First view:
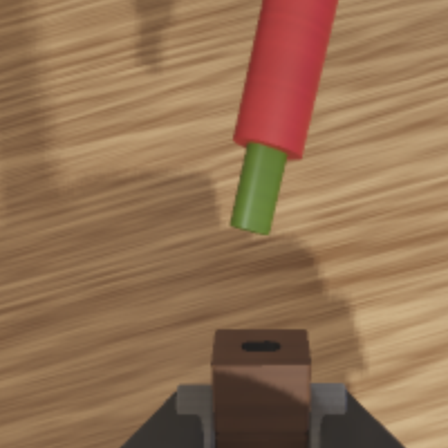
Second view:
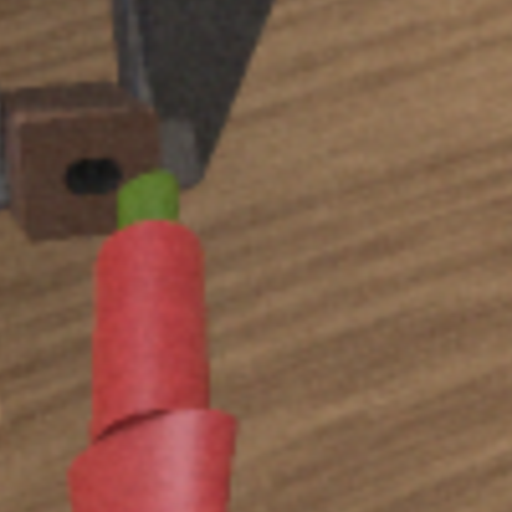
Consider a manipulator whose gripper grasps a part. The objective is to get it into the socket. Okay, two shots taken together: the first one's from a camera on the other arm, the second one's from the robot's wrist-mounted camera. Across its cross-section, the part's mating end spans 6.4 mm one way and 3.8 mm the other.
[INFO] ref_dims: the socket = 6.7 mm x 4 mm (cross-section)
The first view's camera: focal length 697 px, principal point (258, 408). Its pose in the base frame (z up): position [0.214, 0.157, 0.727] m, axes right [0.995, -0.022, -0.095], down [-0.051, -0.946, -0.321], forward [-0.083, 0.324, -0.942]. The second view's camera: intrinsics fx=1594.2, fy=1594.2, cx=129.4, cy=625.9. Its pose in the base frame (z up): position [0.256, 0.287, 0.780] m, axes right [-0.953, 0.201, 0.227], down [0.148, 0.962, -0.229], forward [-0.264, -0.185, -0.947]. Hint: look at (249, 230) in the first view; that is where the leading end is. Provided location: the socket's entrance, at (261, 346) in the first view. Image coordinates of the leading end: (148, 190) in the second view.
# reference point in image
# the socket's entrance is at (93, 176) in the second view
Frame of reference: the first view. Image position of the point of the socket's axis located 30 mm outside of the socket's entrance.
(260, 158)
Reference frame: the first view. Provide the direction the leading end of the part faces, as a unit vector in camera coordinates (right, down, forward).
[-0.23, 0.96, 0.16]
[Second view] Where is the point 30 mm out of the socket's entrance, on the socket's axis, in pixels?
(157, 238)
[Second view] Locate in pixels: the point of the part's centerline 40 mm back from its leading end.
(150, 466)
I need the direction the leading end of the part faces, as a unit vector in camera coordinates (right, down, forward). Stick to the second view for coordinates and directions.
[0.00, -0.76, 0.65]
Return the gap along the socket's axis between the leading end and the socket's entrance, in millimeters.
20.3 mm
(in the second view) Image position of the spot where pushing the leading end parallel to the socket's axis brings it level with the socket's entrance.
(106, 153)
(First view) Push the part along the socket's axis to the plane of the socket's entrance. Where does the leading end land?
(251, 353)
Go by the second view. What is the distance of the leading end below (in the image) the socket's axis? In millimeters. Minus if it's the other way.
-2.5
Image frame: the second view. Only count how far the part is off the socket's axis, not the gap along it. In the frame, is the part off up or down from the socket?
up
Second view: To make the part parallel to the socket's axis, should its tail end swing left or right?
Right
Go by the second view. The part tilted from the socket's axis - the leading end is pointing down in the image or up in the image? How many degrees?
Up, 22 degrees
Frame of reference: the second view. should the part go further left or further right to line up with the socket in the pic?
further left
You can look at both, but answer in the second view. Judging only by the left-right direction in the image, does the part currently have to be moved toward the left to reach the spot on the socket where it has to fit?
Yes
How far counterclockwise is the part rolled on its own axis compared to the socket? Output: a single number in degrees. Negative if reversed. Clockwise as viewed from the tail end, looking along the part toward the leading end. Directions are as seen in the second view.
+27
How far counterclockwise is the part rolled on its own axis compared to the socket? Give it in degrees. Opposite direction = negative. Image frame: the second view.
+27
